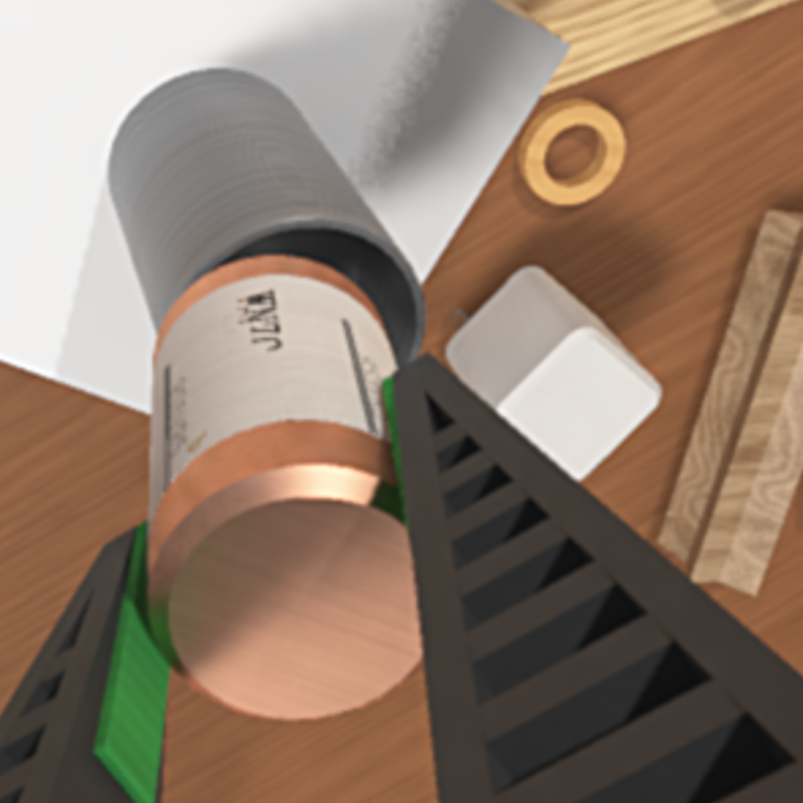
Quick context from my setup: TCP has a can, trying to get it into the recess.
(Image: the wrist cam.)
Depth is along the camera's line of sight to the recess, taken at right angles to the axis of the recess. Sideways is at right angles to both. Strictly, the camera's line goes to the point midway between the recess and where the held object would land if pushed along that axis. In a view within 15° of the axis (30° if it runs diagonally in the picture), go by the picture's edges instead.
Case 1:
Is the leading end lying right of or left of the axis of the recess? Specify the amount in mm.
Left, 4.4 mm

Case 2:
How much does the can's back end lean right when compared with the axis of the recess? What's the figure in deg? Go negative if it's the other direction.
-8.1

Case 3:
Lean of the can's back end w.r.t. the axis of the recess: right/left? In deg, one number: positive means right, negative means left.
-8.1

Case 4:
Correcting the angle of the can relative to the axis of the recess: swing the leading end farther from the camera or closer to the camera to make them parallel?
Closer

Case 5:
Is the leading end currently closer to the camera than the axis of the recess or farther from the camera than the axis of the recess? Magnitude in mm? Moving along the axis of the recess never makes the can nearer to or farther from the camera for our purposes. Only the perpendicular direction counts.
Closer, 3.5 mm

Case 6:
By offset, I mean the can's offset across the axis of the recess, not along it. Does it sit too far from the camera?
No.
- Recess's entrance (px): (299, 339)
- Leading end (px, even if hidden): (270, 356)
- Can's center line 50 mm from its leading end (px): (304, 607)
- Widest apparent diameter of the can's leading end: 202 px
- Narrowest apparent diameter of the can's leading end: 177 px
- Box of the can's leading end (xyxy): [168, 264, 370, 442]
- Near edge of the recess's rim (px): (252, 241)
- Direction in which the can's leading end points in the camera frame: [-0.07, -0.38, 0.92]
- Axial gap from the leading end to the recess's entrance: 5.8 mm
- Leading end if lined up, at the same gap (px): (310, 360)
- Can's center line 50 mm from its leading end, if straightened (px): (389, 612)
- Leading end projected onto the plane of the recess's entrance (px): (260, 334)
